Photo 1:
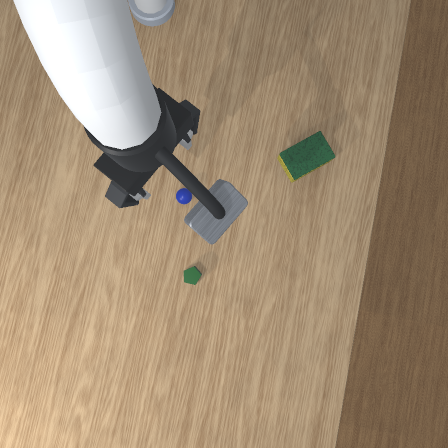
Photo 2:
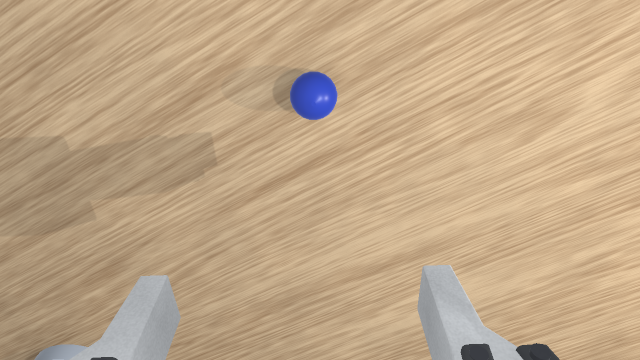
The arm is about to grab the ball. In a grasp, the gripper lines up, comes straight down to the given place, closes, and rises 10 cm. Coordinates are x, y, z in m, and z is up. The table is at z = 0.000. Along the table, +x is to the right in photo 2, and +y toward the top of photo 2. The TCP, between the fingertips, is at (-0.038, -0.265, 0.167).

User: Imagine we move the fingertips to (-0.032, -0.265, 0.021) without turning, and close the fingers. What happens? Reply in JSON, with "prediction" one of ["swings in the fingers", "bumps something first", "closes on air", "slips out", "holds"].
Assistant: {"prediction": "slips out"}

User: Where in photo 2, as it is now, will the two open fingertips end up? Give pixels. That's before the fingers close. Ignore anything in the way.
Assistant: (251, 128) and (377, 123)

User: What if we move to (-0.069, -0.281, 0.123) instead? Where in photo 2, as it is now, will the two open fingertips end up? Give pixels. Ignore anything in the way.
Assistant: (140, 249) and (322, 243)

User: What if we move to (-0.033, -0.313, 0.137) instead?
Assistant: (223, 321) and (401, 315)

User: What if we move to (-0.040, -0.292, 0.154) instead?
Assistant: (191, 320) and (398, 312)

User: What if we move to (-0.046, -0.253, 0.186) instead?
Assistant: (115, 320) and (411, 309)

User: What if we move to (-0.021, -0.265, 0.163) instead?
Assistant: (225, 289) and (464, 280)

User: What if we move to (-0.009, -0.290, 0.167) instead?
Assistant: (264, 343) and (488, 336)

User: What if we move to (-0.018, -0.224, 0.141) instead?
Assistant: (232, 154) and (475, 144)
